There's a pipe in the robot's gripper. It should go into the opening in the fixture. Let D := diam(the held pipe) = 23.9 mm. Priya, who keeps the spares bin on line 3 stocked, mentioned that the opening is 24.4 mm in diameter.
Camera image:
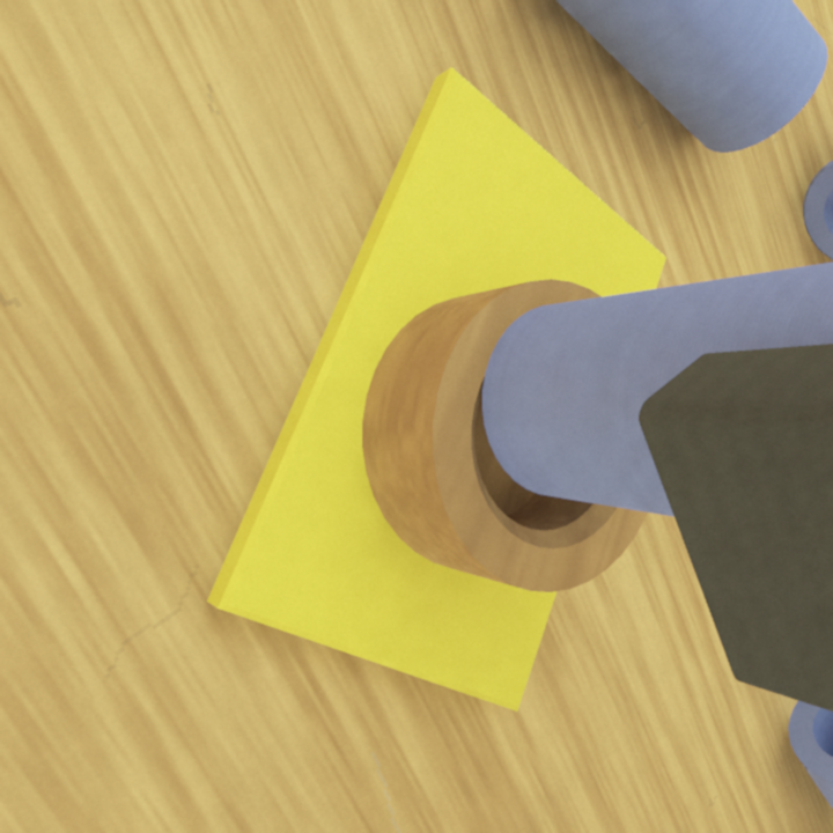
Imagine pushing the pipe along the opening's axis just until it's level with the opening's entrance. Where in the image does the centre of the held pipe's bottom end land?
[556, 400]
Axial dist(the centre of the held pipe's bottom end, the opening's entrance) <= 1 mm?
Yes
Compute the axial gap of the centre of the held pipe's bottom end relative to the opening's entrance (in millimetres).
0.6
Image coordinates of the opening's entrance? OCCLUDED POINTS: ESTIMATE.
[560, 435]
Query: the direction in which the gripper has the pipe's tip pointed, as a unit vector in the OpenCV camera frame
[-0.51, -0.02, 0.86]
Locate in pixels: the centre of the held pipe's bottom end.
[559, 400]
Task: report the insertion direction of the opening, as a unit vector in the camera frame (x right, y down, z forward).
[-0.54, 0.00, 0.84]
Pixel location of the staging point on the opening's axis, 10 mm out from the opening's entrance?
[622, 437]
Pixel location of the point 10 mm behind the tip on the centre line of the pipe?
[619, 401]
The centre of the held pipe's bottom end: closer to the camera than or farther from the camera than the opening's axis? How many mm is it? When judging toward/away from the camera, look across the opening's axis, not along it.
0.8 mm closer
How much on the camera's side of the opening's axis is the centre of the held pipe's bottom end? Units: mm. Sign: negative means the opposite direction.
0.8
